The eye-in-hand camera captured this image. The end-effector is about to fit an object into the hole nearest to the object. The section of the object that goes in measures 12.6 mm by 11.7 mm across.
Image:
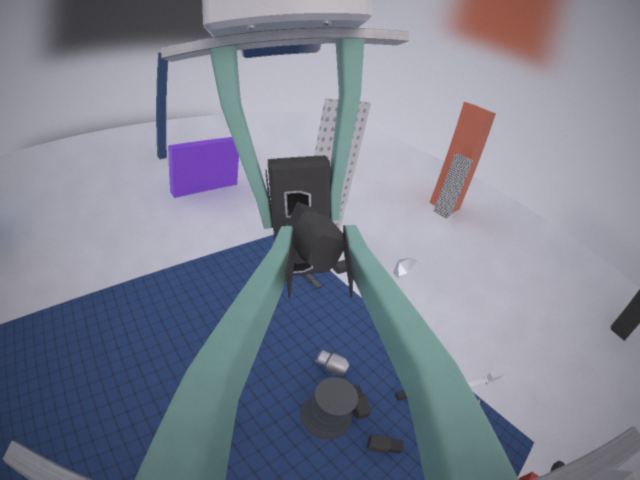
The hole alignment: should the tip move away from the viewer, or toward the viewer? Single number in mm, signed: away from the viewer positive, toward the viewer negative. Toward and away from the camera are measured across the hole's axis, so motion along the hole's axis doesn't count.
+2.1

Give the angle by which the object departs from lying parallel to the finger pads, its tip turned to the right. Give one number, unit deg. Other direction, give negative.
-17

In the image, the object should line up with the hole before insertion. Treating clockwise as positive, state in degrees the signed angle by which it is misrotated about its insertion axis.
+27°

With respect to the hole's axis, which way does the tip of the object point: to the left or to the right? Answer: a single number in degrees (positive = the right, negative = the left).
-9

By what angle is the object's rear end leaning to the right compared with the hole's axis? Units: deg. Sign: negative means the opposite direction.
+9
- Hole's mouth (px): x=298, y=203
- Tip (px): x=302, y=217
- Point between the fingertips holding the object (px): x=319, y=237
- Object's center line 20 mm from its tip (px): x=315, y=236
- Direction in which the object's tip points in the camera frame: [-0.31, -0.45, 0.84]
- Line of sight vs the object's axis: 28 deg
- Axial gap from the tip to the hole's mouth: 23.0 mm
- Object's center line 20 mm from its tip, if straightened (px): x=308, y=237
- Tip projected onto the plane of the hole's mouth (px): x=298, y=200
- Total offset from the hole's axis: 2.1 mm
